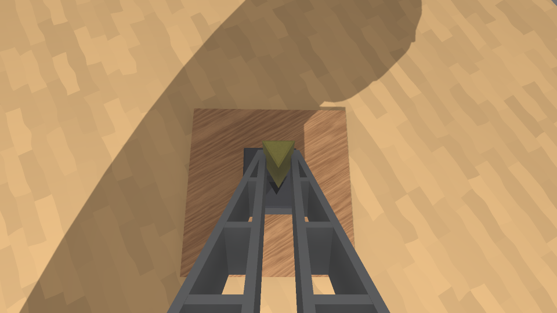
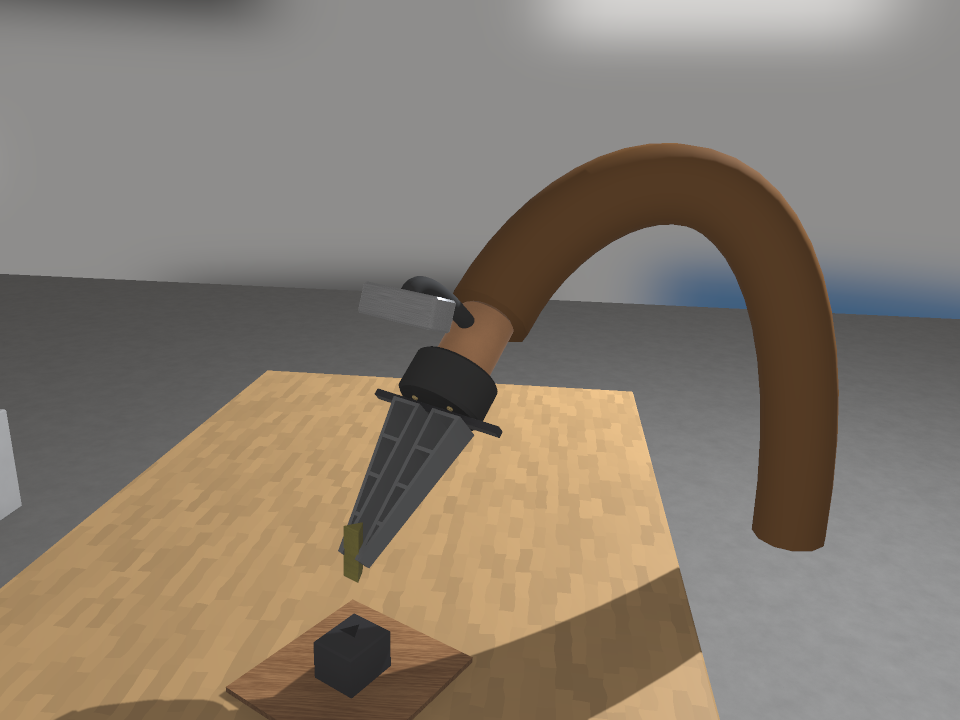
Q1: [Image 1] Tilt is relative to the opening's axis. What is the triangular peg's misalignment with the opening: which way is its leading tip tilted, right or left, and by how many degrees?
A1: Right, 2 degrees
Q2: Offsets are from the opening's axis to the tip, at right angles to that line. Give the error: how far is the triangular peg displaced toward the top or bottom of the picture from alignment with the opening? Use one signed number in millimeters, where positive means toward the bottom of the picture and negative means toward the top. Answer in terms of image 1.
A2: +5 mm
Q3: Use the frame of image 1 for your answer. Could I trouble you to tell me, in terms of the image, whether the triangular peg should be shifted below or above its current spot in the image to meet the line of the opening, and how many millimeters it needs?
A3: Above, 5 mm
